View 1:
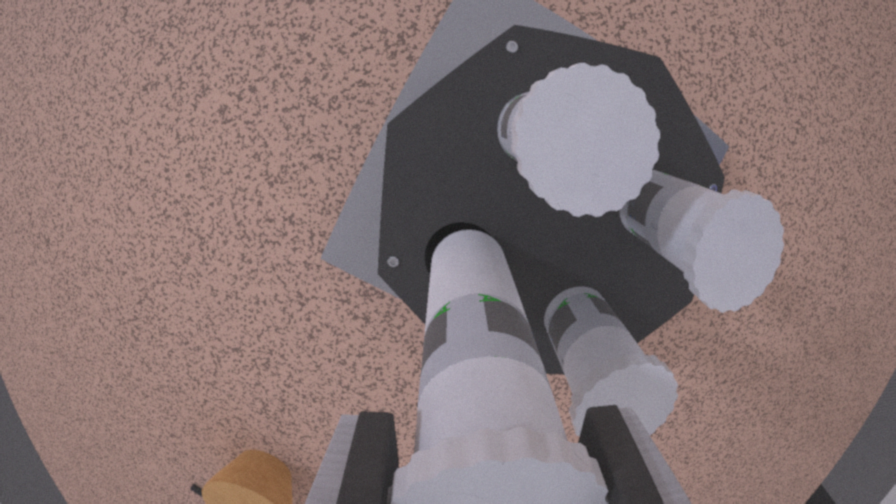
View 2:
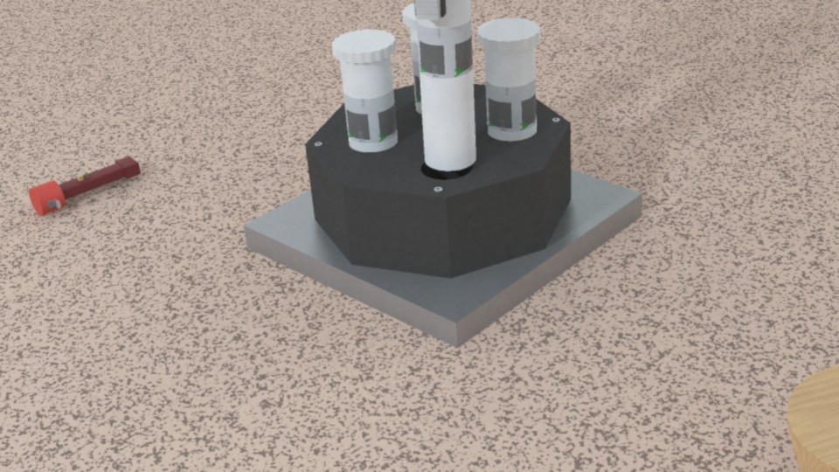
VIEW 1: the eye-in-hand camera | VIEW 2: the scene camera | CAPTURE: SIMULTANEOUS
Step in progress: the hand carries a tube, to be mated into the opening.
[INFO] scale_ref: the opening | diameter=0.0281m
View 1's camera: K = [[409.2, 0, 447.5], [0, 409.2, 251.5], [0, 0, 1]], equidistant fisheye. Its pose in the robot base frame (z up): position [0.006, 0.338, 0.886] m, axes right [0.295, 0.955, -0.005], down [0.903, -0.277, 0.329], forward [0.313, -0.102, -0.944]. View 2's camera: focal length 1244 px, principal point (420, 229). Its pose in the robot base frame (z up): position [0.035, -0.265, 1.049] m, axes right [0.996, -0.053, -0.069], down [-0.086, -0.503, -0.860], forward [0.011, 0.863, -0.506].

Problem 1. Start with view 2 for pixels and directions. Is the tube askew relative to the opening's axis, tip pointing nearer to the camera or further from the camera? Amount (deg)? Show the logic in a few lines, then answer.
Tip at (450, 160)
50 mm back along its center line: (446, 74)
If it were straight, that would be at (444, 74)
The difference has a component of 0.0 px further from the camera
At about 0.77 px/mm, that's 0.0 / 0.77 = 0.0 mm
Its tail end leans asin(0.0 / 50) = 0° that way
So: 0 degrees
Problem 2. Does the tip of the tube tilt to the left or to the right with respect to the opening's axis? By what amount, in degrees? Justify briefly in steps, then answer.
Tip at (450, 160)
50 mm back along its center line: (446, 74)
If it were straight, that would be at (444, 74)
The difference has a component of 1.4 px to the right
At about 1.94 px/mm, that's 1.4 / 1.94 = 0.7 mm
Its tail end leans asin(0.7 / 50) = 1° that way, so its tip points to the left
So: Left, 1 degree
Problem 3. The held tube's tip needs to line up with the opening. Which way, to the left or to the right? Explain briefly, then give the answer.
Tip at (450, 160), opening at (446, 167)
Gap along the axis ≈ 3.0 mm
Pushed straight in, it lands at (450, 165)
Its miss has a component of 4.0 px to the right
Scale that way ≈ 1.86 px/mm
Offset = 4.0 / 1.86 = 2.2 mm
So: Left
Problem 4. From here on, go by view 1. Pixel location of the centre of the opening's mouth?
(461, 257)
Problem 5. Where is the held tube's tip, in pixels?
(468, 264)
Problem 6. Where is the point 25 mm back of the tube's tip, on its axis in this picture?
(472, 293)
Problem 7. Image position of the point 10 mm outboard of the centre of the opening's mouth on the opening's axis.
(461, 267)
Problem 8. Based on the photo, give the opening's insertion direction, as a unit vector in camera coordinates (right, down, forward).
[0.00, -0.33, 0.94]
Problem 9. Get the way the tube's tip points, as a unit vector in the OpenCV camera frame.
[0.00, -0.34, 0.94]
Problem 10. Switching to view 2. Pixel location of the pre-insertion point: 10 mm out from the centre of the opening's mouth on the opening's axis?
(445, 150)
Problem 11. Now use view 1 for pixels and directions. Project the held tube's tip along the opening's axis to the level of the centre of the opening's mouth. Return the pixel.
(468, 261)
